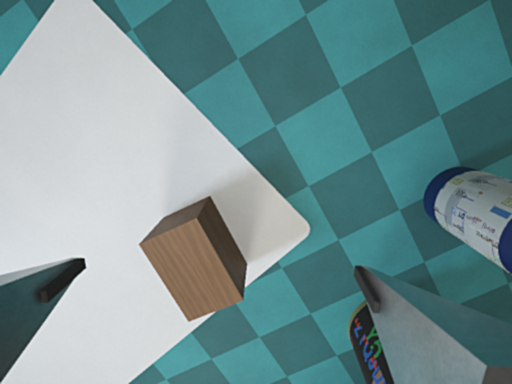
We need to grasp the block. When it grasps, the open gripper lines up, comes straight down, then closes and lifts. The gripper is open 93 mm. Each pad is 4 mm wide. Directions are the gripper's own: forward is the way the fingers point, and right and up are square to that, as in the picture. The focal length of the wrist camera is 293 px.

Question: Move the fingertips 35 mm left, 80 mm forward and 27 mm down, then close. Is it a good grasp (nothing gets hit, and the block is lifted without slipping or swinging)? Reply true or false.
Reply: true

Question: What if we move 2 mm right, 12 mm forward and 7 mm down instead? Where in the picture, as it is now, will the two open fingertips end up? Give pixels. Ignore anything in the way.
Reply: (110, 262) and (347, 268)

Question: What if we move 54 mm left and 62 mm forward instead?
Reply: (55, 203) and (221, 206)
